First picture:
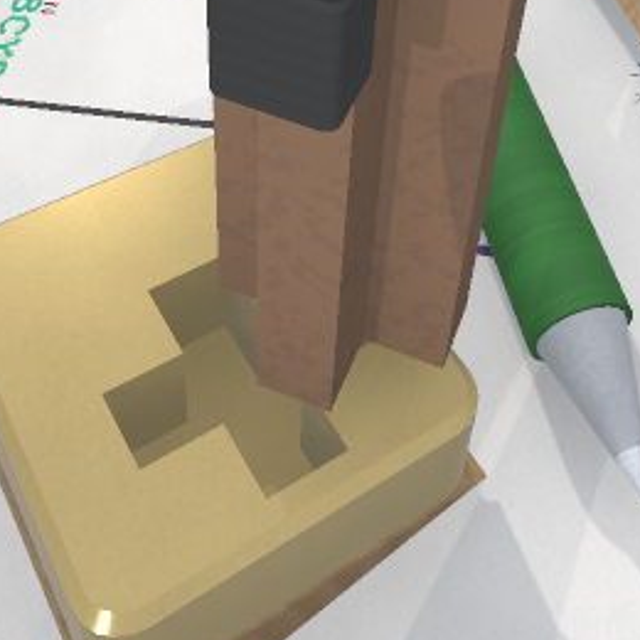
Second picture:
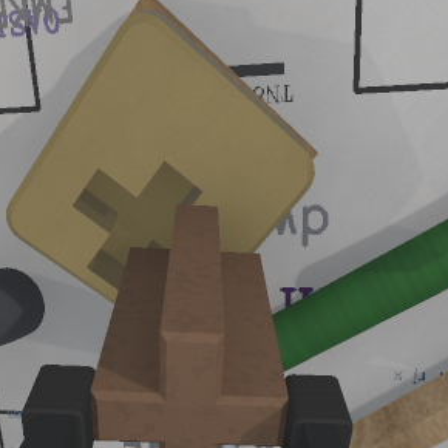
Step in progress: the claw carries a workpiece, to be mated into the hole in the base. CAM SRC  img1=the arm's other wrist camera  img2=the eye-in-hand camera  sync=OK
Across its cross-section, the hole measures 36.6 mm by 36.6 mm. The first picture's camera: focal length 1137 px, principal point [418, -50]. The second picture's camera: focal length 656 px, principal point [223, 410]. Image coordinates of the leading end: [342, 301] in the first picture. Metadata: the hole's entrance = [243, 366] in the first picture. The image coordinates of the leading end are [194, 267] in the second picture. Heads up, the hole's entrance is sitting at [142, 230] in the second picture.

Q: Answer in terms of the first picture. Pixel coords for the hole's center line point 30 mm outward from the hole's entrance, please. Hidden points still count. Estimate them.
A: [241, 233]
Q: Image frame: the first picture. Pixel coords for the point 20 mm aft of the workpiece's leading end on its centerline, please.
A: [349, 215]
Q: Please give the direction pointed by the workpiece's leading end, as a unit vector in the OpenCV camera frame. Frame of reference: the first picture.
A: [-0.09, 0.78, 0.62]
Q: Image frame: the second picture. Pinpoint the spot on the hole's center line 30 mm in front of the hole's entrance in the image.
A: [132, 272]
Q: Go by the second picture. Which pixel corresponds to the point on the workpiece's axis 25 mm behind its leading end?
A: [193, 305]
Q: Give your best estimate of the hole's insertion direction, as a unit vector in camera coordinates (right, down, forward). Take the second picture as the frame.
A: [-0.02, -0.55, 0.83]
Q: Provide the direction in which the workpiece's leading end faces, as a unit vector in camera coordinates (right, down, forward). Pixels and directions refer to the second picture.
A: [-0.02, -0.55, 0.83]
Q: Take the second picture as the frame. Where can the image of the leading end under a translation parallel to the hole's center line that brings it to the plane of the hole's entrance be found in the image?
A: [194, 265]
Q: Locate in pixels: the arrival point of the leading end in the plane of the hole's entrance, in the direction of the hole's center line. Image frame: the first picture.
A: [342, 307]
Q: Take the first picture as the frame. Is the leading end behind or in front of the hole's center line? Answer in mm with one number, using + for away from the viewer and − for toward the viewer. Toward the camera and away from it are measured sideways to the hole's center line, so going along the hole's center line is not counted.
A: 10
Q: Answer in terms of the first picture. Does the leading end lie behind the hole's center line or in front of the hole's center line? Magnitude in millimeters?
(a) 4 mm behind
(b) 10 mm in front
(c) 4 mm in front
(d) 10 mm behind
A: d
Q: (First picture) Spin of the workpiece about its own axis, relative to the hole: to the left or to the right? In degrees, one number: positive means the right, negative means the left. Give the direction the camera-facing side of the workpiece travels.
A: 35.8
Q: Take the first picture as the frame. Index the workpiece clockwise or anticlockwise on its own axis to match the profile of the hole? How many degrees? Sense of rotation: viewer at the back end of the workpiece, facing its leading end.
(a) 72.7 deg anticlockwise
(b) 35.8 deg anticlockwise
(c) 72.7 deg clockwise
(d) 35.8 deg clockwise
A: d
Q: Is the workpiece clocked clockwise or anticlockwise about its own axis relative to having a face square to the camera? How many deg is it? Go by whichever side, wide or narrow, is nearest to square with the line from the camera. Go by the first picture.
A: clockwise, 18.6 deg
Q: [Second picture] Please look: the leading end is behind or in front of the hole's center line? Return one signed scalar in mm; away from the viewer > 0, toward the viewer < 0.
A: 7
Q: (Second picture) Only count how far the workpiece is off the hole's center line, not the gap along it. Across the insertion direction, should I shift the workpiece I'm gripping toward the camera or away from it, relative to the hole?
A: I should shift it toward the camera.
